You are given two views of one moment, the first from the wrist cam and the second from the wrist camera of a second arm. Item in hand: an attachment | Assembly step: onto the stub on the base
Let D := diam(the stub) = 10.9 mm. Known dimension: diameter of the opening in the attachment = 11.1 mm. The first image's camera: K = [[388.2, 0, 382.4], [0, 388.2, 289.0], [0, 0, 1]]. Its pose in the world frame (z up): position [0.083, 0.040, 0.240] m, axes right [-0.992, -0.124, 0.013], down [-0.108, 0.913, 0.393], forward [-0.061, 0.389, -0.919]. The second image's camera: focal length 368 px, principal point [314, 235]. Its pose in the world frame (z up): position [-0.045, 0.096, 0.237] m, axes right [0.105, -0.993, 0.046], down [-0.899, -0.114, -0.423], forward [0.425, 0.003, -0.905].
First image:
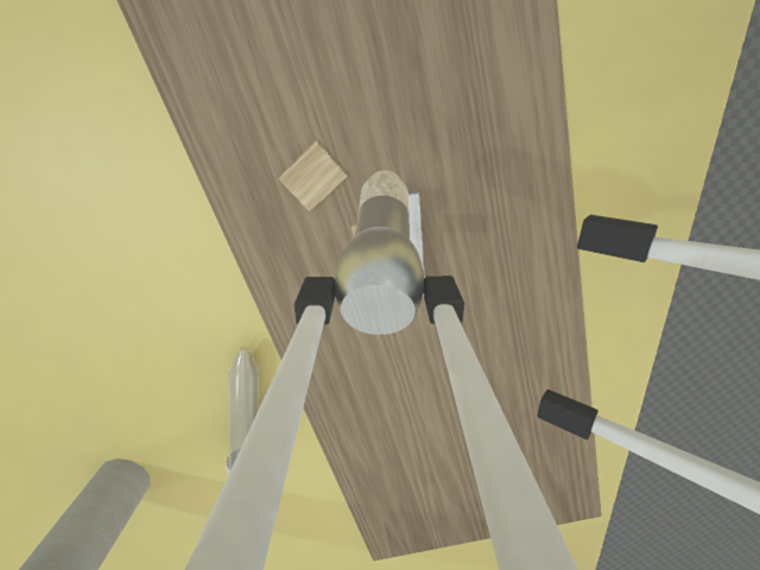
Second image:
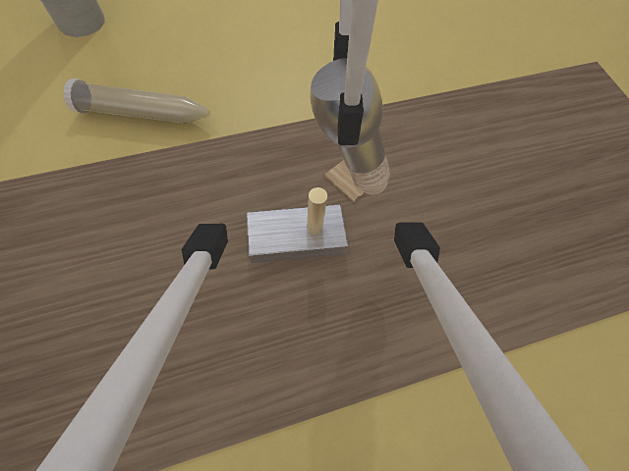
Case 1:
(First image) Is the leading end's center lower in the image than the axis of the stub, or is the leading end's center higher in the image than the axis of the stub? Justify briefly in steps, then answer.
Leading end at [385, 185], stub at [398, 252]
Gap along the axis ≈ 2.9 mm
Pushed straight on, it lands at [385, 184]
Its miss has a component of 67.4 px toward the top of the picture
Scale that way ≈ 2.07 px/mm
Offset = 67.4 / 2.07 = 32.6 mm
Answer: Higher

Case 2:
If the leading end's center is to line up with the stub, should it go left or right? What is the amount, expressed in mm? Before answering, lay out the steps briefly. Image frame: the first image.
Leading end at [385, 185], stub at [398, 252]
Gap along the axis ≈ 2.9 mm
Pushed straight on, it lands at [385, 184]
Its miss has a component of 13.7 px left
Scale that way ≈ 2.09 px/mm
Offset = 13.7 / 2.09 = 6.6 mm
Answer: Right, 6.6 mm

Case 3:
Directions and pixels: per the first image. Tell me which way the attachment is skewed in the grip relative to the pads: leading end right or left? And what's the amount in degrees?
Right, 3 degrees

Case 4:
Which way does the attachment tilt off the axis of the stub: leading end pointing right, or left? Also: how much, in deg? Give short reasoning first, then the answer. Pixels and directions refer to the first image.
Leading end at [385, 185]
50 mm back along its center line: [381, 256]
If it were straight, that would be at [388, 207]
The difference has a component of 6.7 px left
At about 2.86 px/mm, that's 6.7 / 2.86 = 2.3 mm
Its back end leans asin(2.3 / 50) = 3° that way, so its leading end points right
Answer: Right, 3 degrees

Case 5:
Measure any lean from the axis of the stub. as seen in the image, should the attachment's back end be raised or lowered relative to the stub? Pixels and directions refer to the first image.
it should be raised.

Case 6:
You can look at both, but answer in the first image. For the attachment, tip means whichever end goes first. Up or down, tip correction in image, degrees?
Down 22°
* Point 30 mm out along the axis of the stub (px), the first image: [401, 273]
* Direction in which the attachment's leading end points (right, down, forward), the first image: [0.03, -0.70, 0.71]
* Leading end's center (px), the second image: [374, 183]
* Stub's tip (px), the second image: [318, 195]
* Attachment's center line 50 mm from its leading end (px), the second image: [353, 124]
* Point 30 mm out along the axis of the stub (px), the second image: [321, 164]
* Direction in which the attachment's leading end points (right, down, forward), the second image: [0.33, 0.44, 0.84]
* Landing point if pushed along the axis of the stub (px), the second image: [373, 186]
